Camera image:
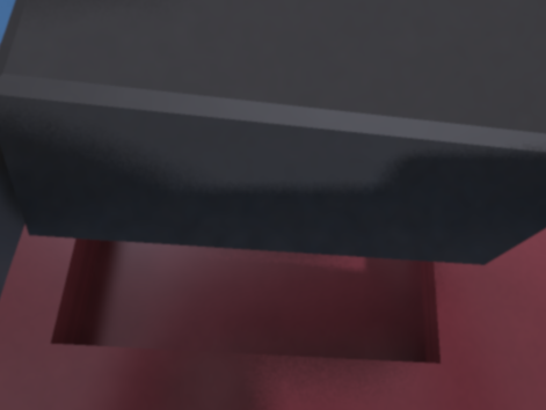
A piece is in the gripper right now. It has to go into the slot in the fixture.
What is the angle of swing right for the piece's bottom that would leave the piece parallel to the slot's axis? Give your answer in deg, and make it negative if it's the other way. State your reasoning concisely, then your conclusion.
Bottom at (272, 174)
20 mm back along its center line: (324, 72)
If it were straight, that would be at (262, 80)
The difference has a component of 62.4 px right
At about 13.33 px/mm, that's 62.4 / 13.33 = 4.7 mm
Its rear end leans asin(4.7 / 20) = 14° that way, so its bottom points left
Answer: 14

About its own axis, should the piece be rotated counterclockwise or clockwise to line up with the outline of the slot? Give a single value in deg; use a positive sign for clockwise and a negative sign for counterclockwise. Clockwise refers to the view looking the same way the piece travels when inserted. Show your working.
Across its bottom, its midline runs from (60, 155) to (460, 190)
Matched to the slot, that would run from (63, 146) to (461, 199)
So it's rolled about 3° counterclockwise
Answer: 3

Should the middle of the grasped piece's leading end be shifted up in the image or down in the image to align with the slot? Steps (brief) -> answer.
Bottom at (272, 174), slot at (251, 264)
Gap along the axis ≈ 25.2 mm
Pushed straight in, it lands at (279, 240)
Its miss has a component of 24.0 px up in the image
Scale that way ≈ 7.93 px/mm
Offset = 24.0 / 7.93 = 3.0 mm
Answer: Down

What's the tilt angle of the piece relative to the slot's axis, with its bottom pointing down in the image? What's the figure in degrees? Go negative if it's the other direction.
3
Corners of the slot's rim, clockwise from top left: (90, 179), (429, 194), (440, 363), (50, 343)
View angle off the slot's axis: 13 degrees
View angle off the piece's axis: 25 degrees
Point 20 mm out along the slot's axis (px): (239, 219)
